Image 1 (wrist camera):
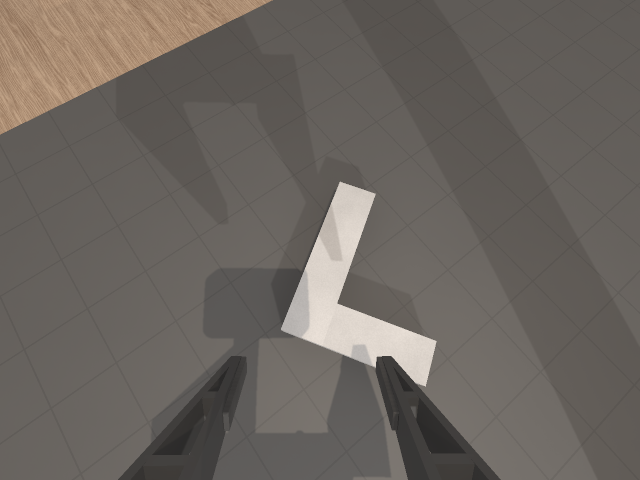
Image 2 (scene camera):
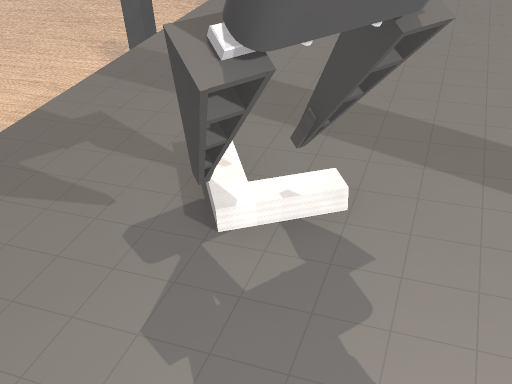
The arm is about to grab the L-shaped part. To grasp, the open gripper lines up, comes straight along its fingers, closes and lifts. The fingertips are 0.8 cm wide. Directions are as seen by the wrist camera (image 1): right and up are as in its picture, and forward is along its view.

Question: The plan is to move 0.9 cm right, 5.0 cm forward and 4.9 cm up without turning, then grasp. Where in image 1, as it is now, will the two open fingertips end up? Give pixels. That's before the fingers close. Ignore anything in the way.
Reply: (280, 250) and (375, 250)

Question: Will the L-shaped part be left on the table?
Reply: Yes
